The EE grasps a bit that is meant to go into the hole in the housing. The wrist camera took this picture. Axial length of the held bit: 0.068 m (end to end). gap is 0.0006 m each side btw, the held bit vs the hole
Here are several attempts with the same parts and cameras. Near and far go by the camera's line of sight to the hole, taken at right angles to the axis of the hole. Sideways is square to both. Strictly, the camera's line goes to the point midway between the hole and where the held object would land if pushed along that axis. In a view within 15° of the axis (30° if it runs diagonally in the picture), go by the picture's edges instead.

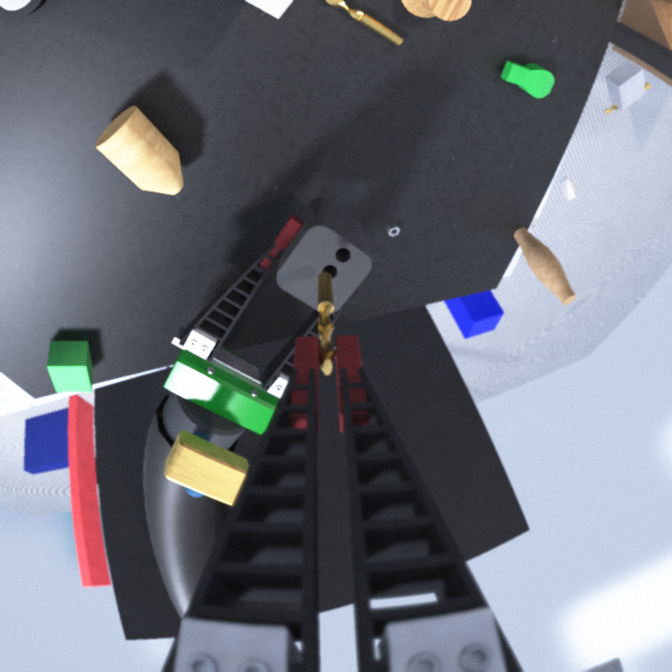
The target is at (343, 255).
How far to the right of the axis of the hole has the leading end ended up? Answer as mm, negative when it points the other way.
-9.6
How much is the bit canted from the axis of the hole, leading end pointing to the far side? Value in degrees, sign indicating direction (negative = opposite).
0
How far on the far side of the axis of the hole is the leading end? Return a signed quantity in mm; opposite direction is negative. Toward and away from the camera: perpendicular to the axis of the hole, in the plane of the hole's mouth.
5.9
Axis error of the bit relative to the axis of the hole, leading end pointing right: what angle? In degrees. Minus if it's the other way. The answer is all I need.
0
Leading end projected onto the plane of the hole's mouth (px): (324, 267)

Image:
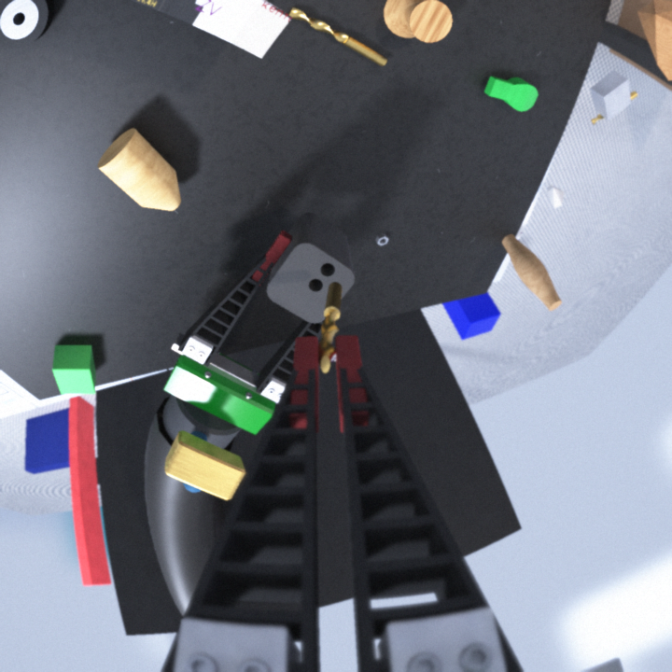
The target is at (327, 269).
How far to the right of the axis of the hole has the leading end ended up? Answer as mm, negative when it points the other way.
3.3
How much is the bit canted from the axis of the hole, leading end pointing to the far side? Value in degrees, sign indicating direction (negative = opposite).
6
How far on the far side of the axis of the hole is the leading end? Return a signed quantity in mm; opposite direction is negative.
-0.6
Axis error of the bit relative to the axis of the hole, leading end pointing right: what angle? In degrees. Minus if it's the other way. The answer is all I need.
4
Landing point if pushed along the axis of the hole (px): (333, 268)

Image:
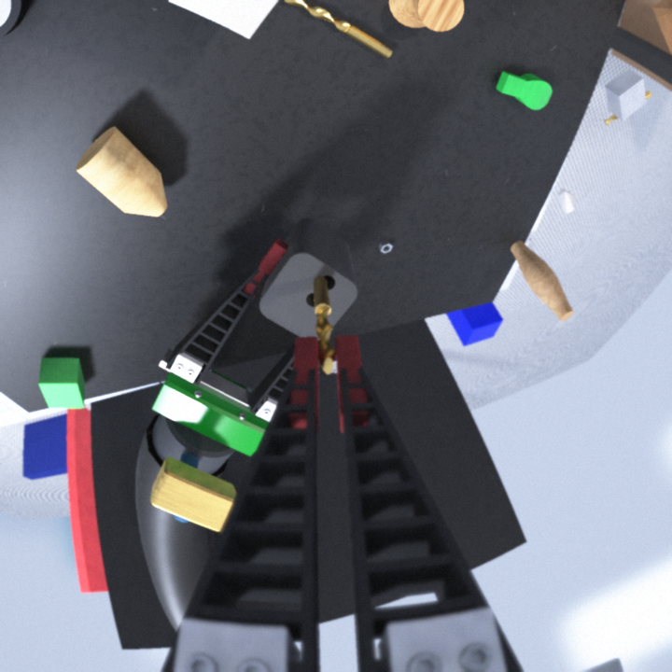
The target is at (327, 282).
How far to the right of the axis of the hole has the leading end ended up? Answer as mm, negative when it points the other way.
-3.4
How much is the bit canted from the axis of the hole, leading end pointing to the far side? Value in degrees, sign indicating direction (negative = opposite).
2
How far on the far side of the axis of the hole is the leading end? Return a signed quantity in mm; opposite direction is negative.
-0.7
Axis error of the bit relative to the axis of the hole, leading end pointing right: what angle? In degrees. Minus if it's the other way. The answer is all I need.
-2
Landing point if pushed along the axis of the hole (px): (320, 281)

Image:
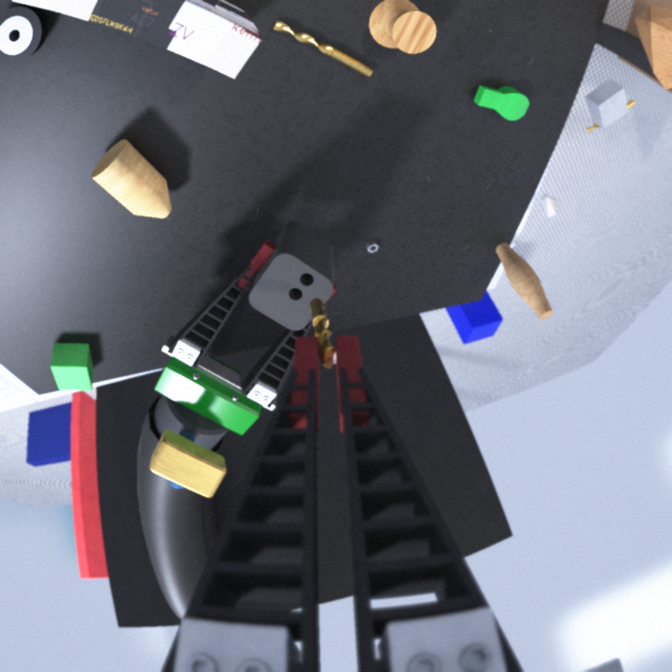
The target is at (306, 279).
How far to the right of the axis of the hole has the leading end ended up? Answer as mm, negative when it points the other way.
6.3
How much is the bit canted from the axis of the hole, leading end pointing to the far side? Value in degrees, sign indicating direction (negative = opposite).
14
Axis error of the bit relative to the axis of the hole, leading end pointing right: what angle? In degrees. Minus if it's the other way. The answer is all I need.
-4
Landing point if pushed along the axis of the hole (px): (318, 279)

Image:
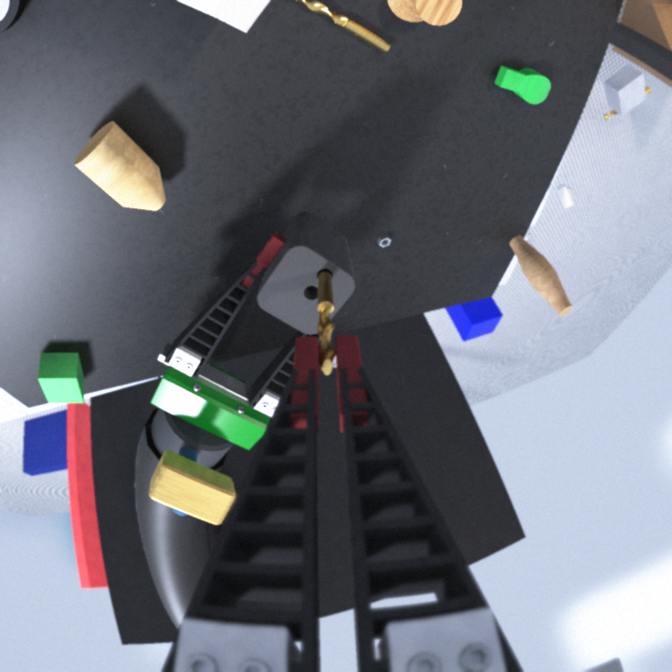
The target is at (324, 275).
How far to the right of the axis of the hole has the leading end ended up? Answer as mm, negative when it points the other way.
0.0
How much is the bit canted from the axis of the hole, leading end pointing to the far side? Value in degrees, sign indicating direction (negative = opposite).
0
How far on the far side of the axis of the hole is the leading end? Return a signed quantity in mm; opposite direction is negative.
0.0
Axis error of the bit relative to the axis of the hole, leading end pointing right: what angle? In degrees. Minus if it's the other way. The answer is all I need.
0
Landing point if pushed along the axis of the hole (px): (324, 275)

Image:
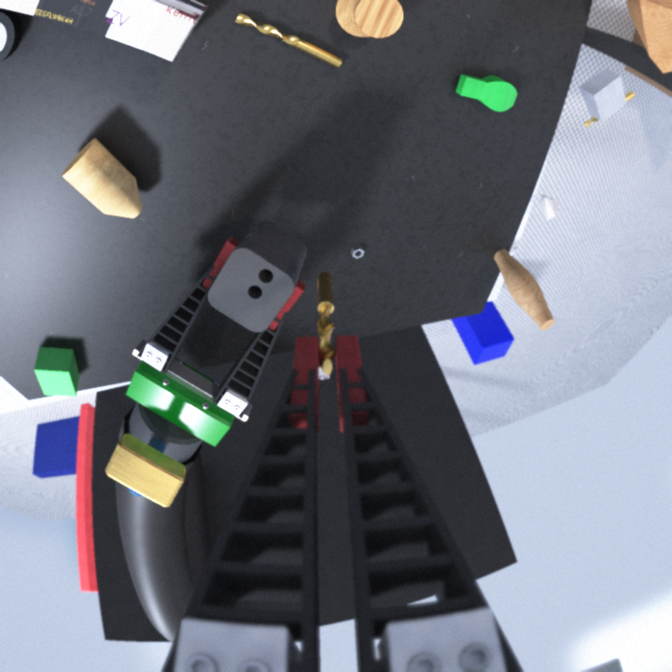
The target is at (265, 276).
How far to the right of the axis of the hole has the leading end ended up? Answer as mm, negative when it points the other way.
27.7
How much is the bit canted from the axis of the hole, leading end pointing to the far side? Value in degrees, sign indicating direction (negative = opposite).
-2
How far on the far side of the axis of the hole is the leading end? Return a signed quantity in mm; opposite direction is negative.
-14.7
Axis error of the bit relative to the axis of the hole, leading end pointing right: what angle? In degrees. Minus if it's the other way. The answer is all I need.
-5
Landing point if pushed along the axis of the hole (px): (326, 268)

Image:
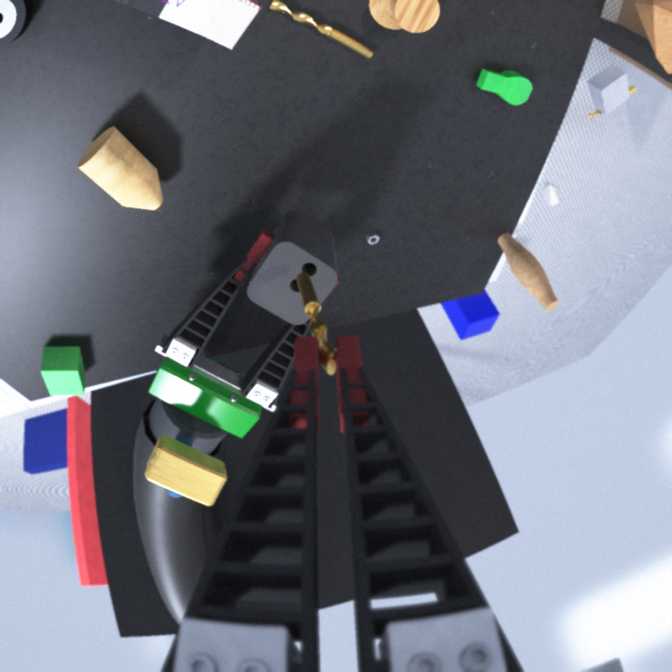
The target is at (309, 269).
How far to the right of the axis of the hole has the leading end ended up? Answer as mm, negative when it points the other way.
-2.7
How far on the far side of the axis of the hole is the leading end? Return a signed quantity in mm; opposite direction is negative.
-2.7
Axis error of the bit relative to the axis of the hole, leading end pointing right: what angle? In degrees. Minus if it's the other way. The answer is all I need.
-10
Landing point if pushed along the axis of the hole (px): (304, 264)

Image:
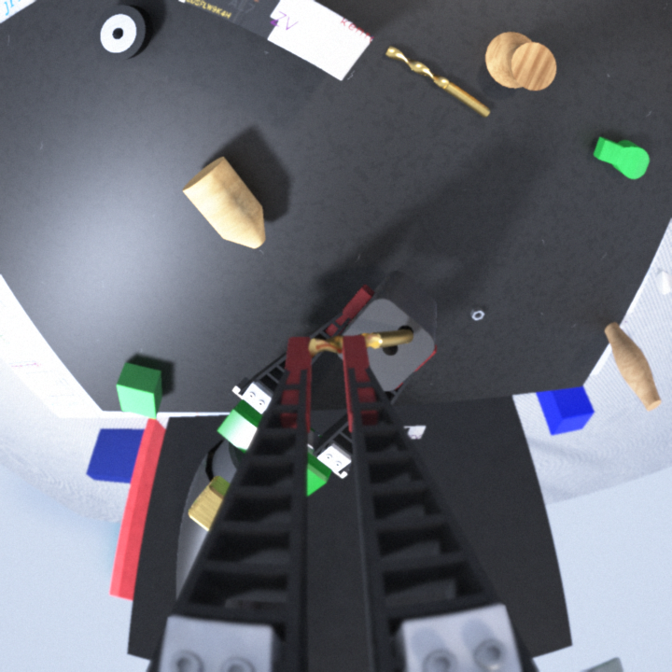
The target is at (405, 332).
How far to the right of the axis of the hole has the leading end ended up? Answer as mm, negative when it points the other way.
1.5
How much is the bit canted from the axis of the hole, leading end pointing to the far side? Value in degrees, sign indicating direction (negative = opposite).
12
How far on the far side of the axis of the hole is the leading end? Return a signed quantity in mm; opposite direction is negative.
0.6
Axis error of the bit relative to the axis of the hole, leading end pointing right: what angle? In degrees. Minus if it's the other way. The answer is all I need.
25
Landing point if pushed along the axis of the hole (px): (408, 334)
